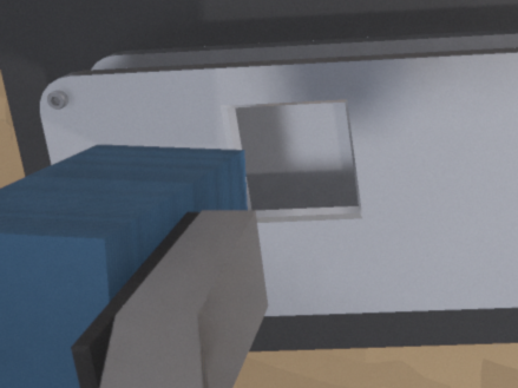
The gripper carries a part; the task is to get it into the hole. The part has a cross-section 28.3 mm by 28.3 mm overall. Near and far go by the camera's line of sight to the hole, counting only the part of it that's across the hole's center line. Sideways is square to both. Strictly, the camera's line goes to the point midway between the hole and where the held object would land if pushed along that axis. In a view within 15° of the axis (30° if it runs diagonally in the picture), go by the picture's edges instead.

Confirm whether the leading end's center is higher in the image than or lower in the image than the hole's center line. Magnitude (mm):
higher, 9 mm
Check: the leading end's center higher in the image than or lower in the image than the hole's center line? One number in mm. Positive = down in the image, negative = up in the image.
-9
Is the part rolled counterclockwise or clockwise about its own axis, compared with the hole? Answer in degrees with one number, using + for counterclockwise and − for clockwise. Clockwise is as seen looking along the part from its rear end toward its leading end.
-4
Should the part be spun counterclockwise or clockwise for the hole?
Counterclockwise
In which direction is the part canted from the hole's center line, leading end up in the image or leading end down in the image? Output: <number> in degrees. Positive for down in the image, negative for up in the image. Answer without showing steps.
6
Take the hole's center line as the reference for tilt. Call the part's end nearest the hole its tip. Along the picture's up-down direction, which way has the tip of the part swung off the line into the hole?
Downward
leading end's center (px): (175, 220)
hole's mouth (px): (292, 163)
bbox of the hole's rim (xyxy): [225, 103, 358, 219]
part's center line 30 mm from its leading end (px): (52, 306)
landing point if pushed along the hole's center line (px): (269, 133)
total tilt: 6°
